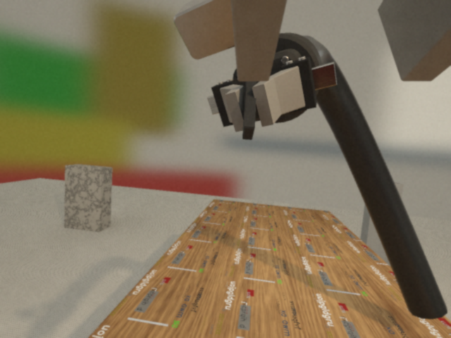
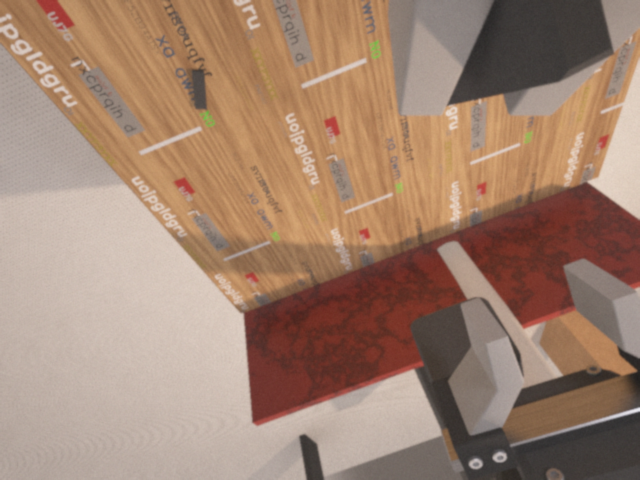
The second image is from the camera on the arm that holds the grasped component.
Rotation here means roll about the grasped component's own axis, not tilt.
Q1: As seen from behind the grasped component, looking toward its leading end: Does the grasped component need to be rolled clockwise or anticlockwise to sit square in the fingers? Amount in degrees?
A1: 27.1° clockwise

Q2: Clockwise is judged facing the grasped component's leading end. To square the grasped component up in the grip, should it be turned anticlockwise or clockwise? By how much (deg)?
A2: 27.1° anticlockwise
